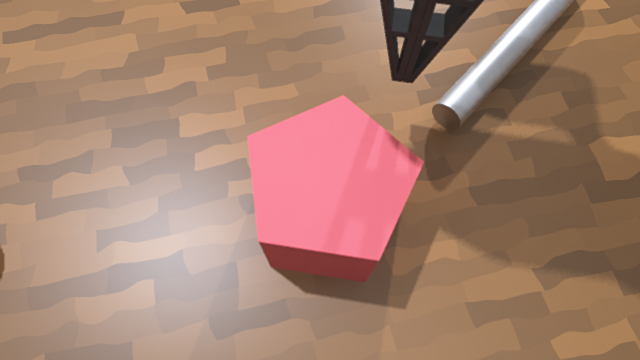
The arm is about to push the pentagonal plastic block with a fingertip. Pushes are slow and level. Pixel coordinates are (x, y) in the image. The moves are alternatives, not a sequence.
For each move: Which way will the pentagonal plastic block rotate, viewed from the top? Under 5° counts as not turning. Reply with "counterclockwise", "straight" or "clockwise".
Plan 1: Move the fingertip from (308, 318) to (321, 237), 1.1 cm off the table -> straight
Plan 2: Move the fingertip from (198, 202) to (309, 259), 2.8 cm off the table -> counterclockwise
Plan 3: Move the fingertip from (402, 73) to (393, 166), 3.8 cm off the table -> clockwise
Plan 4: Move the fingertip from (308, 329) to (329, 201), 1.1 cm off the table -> straight
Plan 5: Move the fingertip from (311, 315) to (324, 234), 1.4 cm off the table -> straight
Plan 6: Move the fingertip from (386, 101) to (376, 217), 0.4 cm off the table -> clockwise
